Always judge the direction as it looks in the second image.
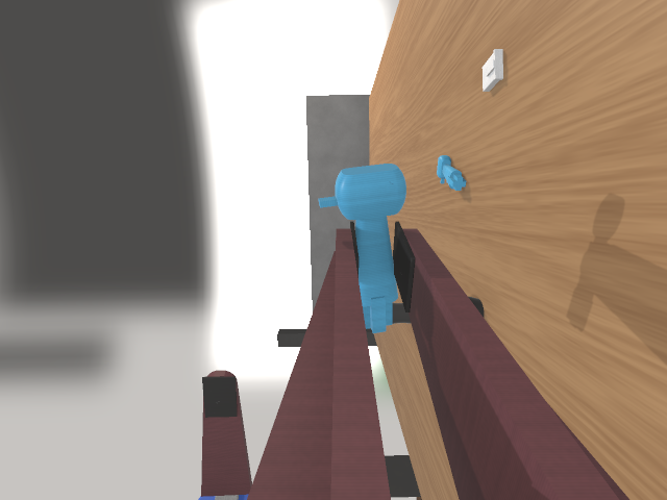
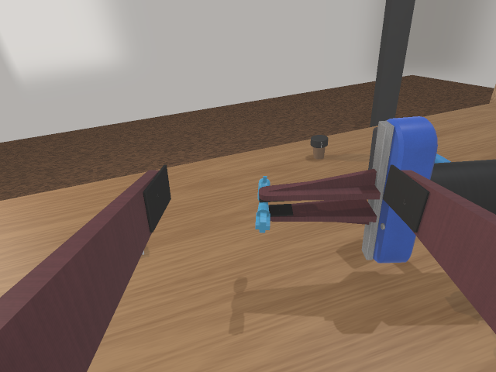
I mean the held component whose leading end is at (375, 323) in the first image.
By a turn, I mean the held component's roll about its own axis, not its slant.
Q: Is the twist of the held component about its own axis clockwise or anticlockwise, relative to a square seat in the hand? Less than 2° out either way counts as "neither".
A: clockwise

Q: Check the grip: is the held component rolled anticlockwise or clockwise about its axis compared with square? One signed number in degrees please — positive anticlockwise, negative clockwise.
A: -8
